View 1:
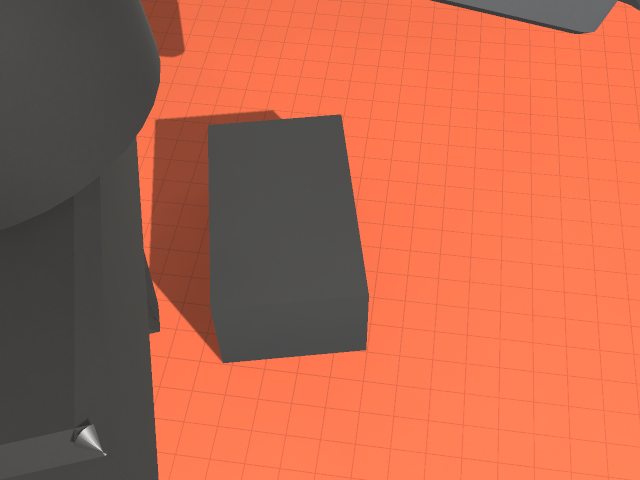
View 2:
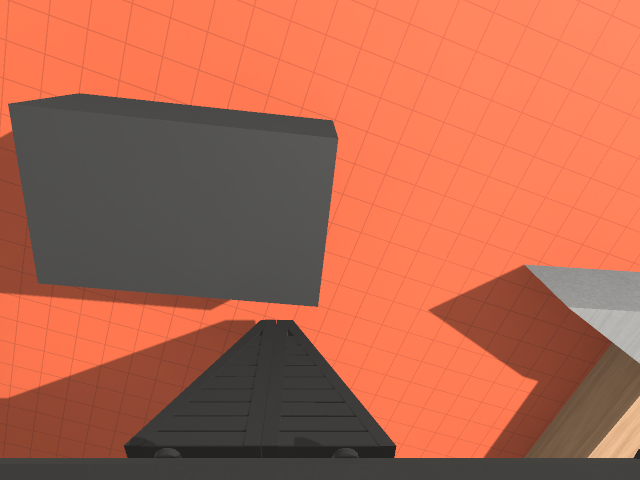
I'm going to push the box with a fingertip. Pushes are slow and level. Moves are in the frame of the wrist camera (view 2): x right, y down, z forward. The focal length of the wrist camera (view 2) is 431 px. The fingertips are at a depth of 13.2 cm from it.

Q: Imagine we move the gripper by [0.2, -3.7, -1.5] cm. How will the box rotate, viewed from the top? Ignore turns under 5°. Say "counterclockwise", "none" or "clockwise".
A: counterclockwise
